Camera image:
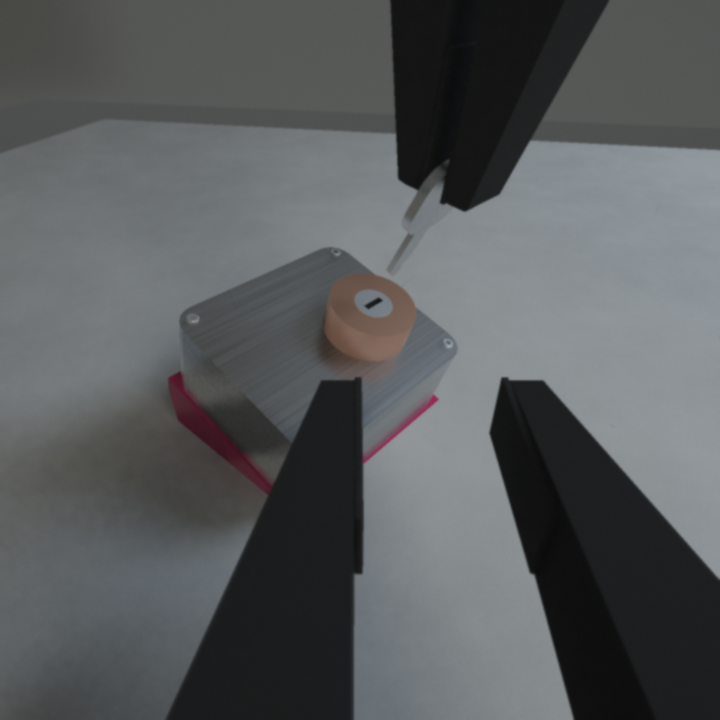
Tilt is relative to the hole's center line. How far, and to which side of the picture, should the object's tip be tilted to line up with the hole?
9° to the right
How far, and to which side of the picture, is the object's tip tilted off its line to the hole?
9° to the left
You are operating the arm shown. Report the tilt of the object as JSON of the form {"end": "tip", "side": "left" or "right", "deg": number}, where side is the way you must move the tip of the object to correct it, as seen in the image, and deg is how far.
{"end": "tip", "side": "right", "deg": 9}
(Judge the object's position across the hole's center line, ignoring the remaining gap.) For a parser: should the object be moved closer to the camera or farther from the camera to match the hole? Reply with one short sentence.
It should be moved closer to the camera.
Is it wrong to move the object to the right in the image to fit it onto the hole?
Yes
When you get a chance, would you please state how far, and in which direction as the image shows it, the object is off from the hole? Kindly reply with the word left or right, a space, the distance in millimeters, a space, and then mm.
right 2.4 mm
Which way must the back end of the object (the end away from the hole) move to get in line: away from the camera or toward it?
Away from the camera
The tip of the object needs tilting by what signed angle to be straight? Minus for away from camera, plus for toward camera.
+5°
